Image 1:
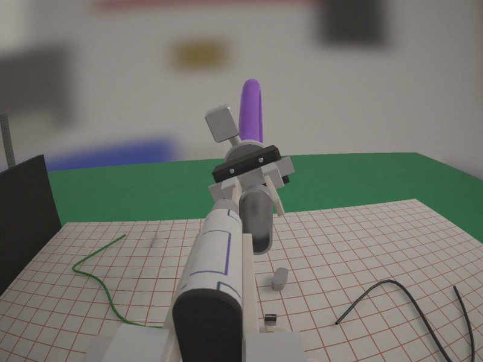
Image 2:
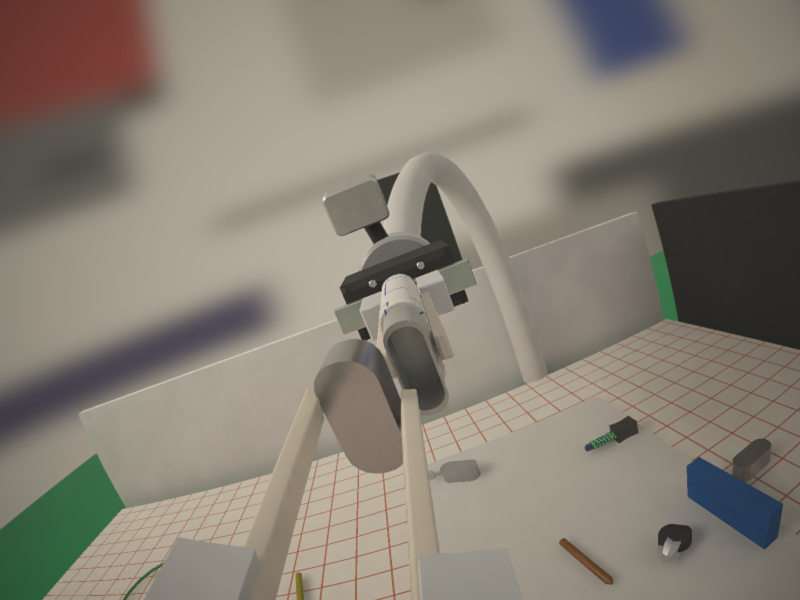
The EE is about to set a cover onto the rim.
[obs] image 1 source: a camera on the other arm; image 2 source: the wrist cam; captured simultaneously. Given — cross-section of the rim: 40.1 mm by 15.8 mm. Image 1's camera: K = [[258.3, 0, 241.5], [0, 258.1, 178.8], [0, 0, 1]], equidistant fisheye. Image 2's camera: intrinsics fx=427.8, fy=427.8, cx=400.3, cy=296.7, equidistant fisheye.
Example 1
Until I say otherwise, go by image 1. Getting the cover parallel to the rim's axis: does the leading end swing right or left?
right

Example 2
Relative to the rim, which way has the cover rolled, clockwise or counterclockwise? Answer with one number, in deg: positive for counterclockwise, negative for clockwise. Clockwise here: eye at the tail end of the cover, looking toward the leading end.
-2.4

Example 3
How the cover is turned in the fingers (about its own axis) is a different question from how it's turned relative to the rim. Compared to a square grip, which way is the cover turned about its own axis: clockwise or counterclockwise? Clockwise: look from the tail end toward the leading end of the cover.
counterclockwise

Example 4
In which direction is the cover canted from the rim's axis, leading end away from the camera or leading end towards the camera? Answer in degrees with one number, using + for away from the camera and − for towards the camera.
-4.0

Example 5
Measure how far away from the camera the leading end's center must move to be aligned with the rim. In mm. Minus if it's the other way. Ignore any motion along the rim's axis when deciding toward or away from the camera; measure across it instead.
+0.9

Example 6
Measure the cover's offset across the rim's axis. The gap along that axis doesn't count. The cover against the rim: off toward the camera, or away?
toward the camera
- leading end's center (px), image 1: (255, 223)
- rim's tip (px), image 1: (226, 230)
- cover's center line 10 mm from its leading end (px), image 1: (256, 218)
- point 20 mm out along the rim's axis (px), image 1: (227, 218)
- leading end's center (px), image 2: (368, 395)
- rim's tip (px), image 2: (416, 370)
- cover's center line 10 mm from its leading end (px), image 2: (364, 410)
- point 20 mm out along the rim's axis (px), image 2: (420, 393)
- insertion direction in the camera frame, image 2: [-0.03, -0.22, 0.98]
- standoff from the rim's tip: 8.8 mm
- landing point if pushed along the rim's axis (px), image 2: (369, 385)
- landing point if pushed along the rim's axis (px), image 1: (256, 228)

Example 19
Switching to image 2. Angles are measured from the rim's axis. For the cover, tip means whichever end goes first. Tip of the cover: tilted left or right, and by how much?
Right by 5.2°

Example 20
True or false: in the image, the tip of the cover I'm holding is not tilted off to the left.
True
